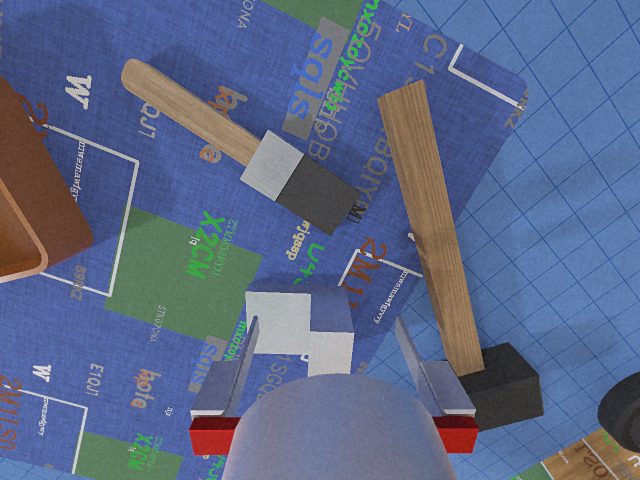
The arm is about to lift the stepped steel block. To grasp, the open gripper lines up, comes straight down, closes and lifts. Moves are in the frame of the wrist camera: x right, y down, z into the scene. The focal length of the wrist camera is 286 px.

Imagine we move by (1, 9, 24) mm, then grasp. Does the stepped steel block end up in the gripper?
Yes
